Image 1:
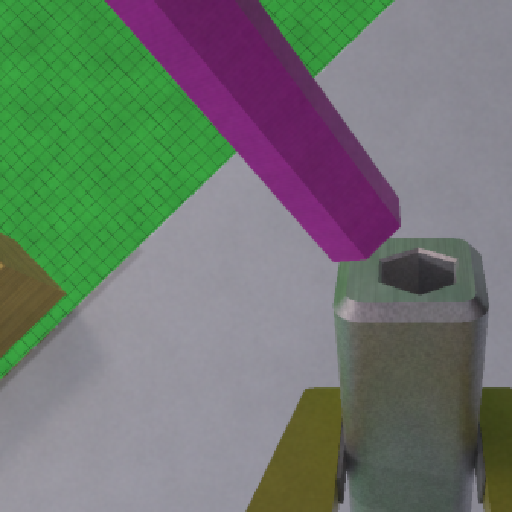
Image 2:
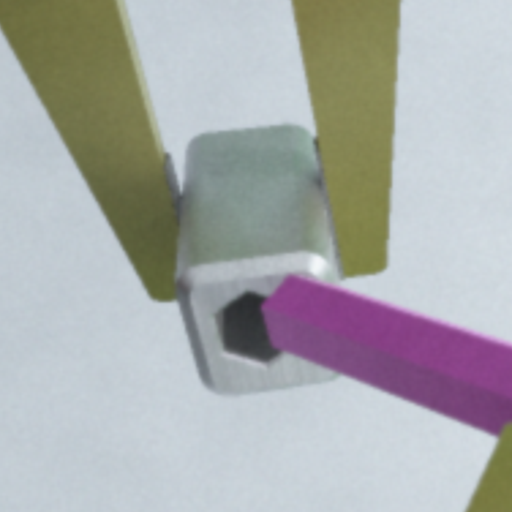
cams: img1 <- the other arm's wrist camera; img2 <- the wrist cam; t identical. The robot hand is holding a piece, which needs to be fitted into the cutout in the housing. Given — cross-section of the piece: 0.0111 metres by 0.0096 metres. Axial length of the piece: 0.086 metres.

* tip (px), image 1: (366, 230)
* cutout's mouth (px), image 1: (418, 270)
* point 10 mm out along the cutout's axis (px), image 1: (419, 201)
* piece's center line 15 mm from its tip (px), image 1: (288, 131)
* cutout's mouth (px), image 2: (257, 329)
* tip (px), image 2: (299, 314)
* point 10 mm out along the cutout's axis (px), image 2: (258, 367)
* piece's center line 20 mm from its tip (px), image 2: (387, 345)
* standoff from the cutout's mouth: 9 mm
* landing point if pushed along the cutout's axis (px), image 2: (296, 280)
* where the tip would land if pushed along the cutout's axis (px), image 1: (368, 296)
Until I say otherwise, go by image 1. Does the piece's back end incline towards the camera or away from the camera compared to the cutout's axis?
towards
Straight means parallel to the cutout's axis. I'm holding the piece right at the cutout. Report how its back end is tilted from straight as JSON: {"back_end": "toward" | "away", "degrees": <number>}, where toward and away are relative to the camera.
{"back_end": "toward", "degrees": 11}
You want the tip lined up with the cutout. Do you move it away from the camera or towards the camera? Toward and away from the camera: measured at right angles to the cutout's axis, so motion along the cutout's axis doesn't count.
away
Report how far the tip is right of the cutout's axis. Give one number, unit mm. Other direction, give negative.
-7
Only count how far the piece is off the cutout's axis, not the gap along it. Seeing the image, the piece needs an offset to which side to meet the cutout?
The right
